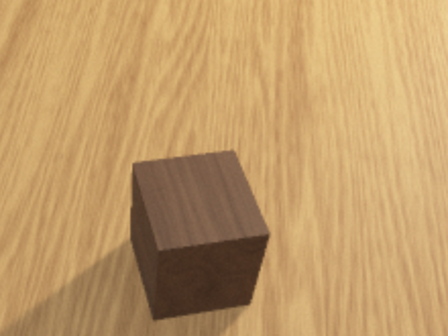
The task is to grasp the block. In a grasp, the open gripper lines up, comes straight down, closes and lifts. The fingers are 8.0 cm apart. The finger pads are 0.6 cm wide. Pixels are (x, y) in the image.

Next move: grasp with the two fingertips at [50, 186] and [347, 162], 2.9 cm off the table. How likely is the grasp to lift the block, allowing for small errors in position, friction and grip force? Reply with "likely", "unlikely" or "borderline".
borderline
